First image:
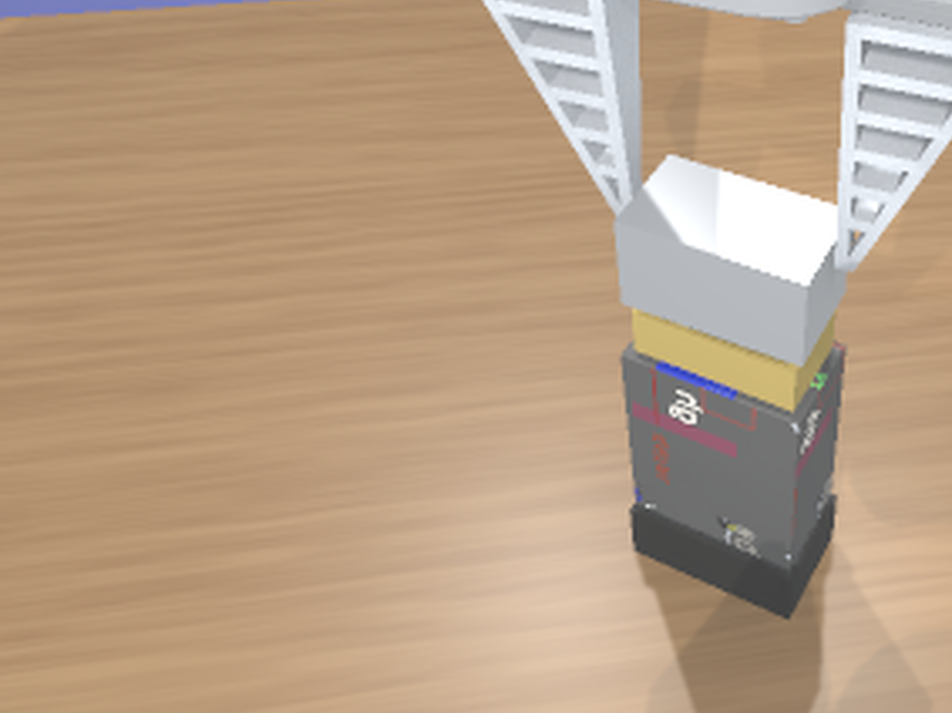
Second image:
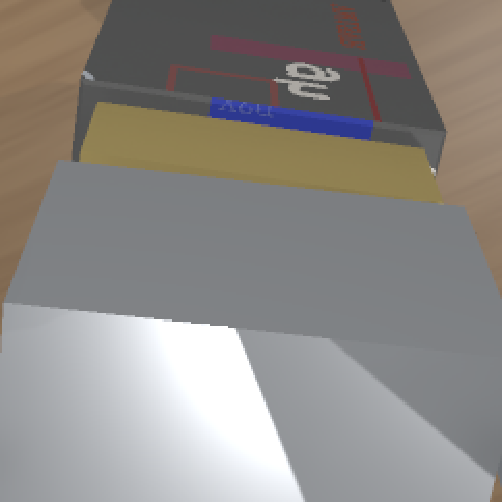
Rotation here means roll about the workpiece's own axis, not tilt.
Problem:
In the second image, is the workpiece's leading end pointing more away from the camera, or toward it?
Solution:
away
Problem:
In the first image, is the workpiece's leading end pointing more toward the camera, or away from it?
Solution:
away
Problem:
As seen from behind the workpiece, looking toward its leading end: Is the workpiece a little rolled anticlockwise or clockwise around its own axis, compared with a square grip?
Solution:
clockwise
